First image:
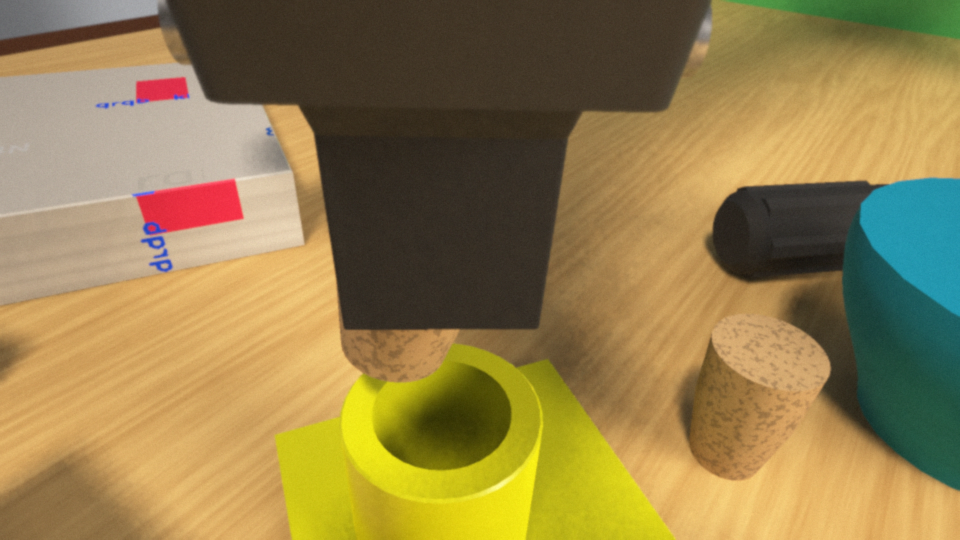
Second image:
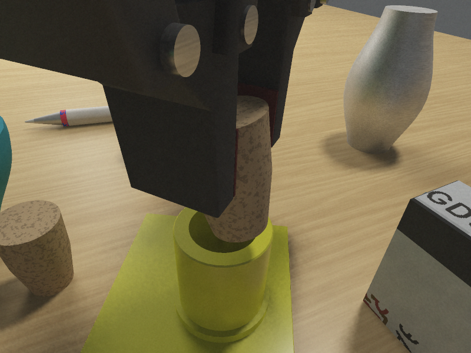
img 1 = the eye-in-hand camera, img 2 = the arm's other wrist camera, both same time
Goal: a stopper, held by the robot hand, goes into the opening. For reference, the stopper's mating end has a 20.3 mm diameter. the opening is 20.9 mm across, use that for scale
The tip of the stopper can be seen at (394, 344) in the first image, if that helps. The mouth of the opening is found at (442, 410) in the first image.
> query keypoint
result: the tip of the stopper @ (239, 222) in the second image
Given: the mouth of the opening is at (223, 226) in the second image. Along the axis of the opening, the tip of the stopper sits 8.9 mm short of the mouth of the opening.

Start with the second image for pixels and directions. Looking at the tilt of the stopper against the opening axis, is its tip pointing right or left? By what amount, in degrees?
Right, 11°

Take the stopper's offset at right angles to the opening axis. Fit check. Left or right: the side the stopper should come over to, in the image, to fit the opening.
Left

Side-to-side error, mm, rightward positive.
4.5 mm

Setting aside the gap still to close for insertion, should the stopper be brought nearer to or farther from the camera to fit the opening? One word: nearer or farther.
farther

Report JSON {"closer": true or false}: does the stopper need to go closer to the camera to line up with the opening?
{"closer": false}

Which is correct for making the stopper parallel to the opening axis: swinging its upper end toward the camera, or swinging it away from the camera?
Toward

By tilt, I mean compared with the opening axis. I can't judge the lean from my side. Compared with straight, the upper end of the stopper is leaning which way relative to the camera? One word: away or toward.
away

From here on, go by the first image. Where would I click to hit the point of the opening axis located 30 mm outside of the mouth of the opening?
(442, 242)

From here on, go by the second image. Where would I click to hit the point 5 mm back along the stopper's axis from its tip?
(236, 207)

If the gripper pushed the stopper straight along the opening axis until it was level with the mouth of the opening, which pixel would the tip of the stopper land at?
(237, 245)

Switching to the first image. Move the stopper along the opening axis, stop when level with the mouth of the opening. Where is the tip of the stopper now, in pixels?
(396, 386)

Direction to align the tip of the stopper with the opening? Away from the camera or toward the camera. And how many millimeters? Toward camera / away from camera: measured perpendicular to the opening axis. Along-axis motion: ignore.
Toward, 5.3 mm

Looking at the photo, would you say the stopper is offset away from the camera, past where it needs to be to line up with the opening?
Yes
